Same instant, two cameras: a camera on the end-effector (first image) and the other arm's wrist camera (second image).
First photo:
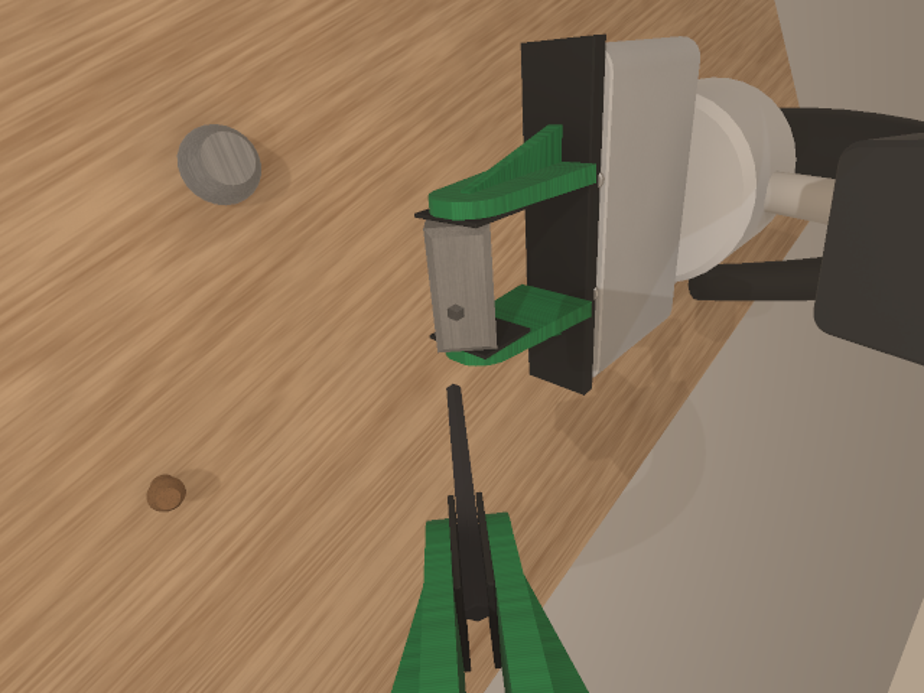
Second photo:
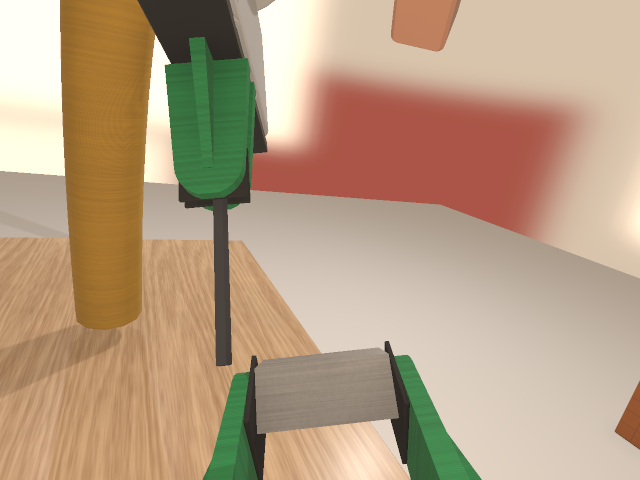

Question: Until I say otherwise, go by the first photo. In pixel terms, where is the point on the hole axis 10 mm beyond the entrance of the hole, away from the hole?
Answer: (454, 331)

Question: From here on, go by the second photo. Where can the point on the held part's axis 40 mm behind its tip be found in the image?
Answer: (220, 226)

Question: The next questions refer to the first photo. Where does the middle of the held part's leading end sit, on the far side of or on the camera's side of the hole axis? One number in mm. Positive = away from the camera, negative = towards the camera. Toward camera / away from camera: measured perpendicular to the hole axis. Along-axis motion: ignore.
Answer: 22.2

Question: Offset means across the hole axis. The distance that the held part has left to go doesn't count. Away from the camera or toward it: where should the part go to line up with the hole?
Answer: Toward it

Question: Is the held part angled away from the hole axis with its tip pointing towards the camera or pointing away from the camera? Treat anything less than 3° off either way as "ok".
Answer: ok

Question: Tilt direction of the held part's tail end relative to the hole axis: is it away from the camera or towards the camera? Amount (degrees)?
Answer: towards, 1°

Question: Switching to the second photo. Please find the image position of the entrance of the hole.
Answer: (304, 357)

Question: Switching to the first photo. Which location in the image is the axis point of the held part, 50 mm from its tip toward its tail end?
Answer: (469, 538)

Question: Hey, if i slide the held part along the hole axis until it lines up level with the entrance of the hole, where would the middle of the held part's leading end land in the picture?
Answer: (453, 389)

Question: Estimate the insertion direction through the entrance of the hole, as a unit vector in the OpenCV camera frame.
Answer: [0.01, -0.47, 0.88]

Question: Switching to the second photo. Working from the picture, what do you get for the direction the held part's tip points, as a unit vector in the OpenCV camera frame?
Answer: [0.10, 0.96, -0.27]

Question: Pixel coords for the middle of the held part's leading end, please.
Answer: (224, 365)

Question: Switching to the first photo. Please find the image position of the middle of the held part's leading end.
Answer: (453, 390)

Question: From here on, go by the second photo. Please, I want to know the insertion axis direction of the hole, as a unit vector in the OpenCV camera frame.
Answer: [0.10, 0.93, -0.35]

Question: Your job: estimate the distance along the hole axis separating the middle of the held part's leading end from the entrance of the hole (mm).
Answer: 0.2 mm

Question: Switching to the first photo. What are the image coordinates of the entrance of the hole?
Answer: (455, 312)

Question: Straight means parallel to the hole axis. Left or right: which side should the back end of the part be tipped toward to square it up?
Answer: Left

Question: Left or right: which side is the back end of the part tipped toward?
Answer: Right

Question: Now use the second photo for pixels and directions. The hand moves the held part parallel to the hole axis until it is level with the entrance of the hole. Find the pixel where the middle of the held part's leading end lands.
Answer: (224, 366)

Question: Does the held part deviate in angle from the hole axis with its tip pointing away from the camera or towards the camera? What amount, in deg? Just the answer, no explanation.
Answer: away, 5°

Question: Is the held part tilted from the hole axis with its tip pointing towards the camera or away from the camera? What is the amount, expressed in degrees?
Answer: away, 5°
